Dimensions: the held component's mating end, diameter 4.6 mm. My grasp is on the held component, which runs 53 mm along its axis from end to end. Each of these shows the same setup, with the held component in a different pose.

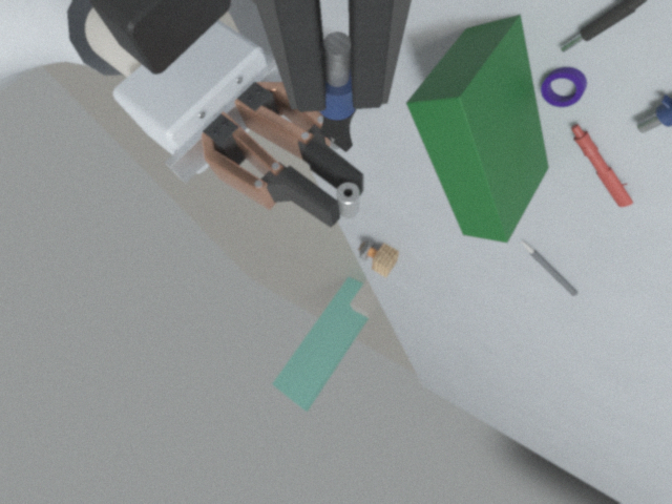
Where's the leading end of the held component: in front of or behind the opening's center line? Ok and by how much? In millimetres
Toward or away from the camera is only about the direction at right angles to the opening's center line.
in front, 9.7 mm

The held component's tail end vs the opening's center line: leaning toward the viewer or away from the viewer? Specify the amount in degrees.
toward, 3°

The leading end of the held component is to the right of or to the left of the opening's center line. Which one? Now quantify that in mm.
left, 4.7 mm
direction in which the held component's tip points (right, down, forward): [-0.02, 0.24, 0.97]
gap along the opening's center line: 67.4 mm

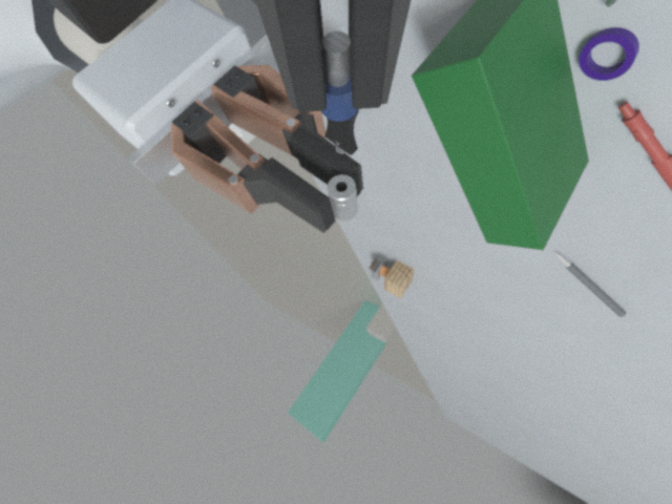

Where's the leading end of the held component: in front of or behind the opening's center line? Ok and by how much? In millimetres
behind, 1.8 mm

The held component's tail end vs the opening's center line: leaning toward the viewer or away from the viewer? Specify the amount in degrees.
toward, 4°

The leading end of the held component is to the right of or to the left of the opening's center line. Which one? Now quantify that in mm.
right, 2.3 mm
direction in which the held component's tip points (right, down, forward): [0.03, 0.28, 0.96]
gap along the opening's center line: 27.2 mm

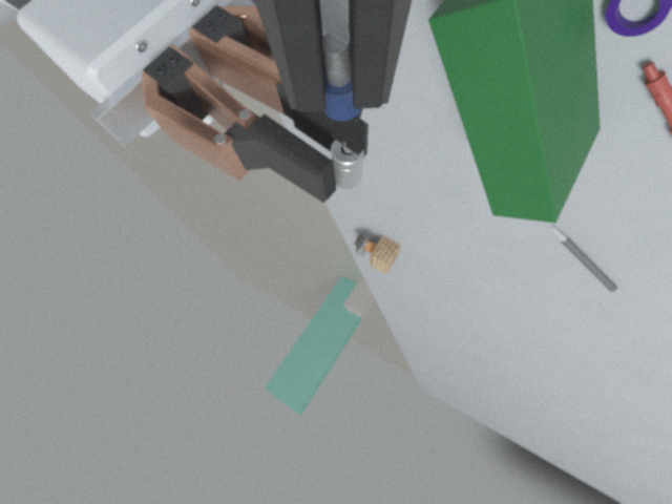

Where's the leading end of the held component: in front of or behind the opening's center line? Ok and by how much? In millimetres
in front, 1.1 mm

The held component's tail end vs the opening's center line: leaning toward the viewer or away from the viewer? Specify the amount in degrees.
0°

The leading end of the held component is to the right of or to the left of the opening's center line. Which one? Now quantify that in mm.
right, 0.6 mm
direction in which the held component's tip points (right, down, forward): [0.09, 0.28, 0.96]
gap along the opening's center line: 2.2 mm

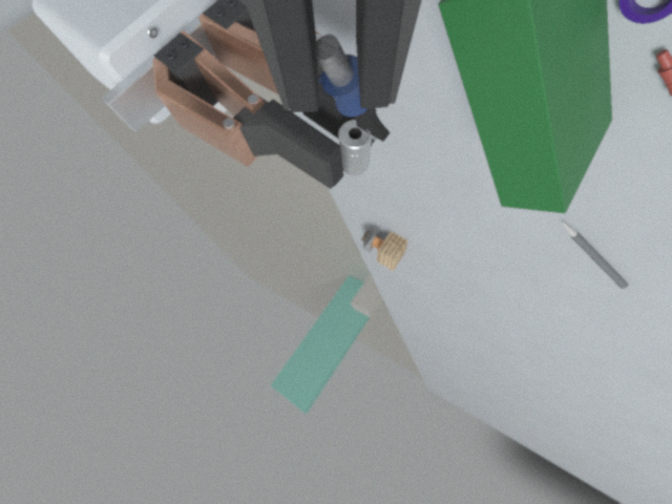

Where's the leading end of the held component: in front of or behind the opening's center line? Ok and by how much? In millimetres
in front, 1.9 mm

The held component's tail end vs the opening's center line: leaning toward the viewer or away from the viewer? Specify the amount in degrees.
toward, 8°

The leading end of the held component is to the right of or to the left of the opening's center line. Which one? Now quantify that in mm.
right, 8.5 mm
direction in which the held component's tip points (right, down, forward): [0.34, 0.16, 0.93]
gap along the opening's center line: 3.0 mm

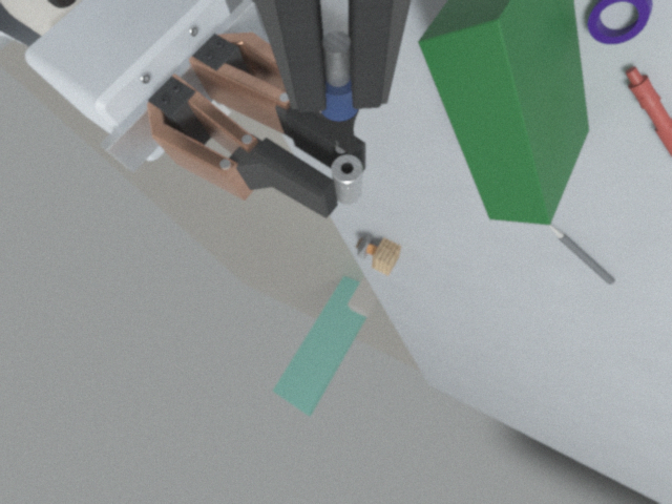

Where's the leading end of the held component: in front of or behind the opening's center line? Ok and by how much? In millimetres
behind, 2.7 mm

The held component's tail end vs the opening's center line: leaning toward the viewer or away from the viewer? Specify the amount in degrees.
0°

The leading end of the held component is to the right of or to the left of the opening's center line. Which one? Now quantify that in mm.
left, 2.0 mm
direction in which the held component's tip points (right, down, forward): [0.03, 0.28, 0.96]
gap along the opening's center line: 11.5 mm

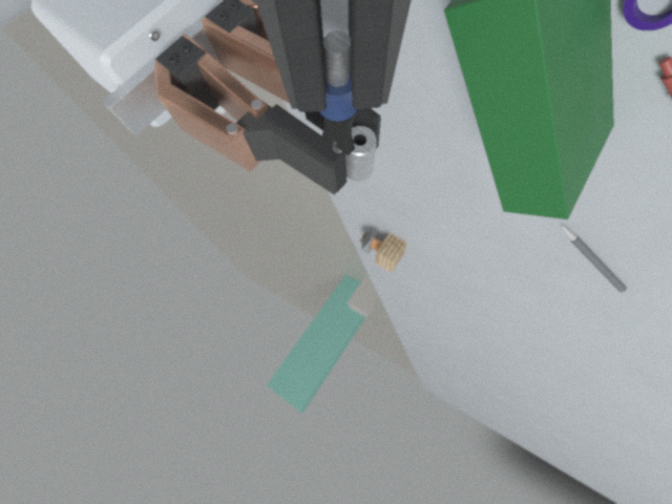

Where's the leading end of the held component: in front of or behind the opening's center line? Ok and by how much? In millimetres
in front, 4.0 mm

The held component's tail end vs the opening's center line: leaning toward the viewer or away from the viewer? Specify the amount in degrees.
0°

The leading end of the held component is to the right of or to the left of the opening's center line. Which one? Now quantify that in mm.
left, 8.7 mm
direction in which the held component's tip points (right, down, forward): [0.00, 0.28, 0.96]
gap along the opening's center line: 0.2 mm

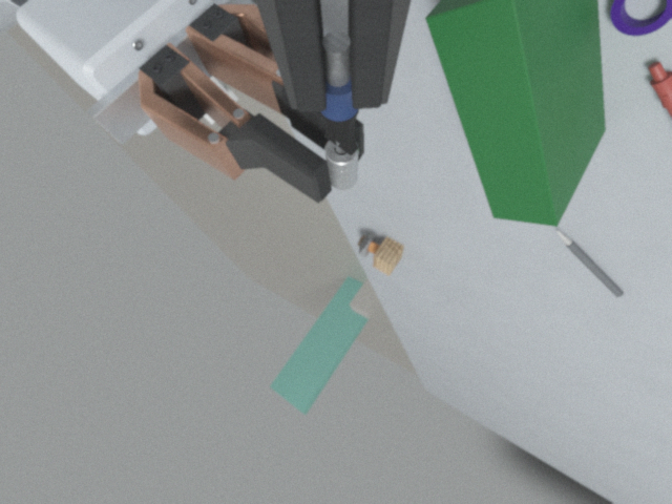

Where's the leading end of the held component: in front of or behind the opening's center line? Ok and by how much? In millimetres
0.0 mm

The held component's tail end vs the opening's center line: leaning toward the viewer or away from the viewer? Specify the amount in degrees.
0°

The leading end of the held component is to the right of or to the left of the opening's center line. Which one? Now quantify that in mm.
0.0 mm
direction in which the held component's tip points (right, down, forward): [0.03, 0.28, 0.96]
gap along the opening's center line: 0.2 mm

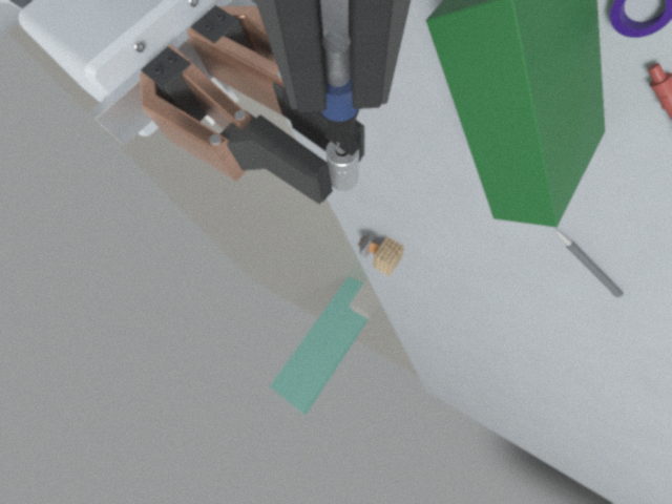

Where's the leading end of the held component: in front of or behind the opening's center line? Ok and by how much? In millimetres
0.0 mm

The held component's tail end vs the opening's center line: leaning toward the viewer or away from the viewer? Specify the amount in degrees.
0°

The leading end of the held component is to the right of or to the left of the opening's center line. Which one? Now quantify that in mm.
left, 0.1 mm
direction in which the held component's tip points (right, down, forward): [0.03, 0.29, 0.96]
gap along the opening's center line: 1.0 mm
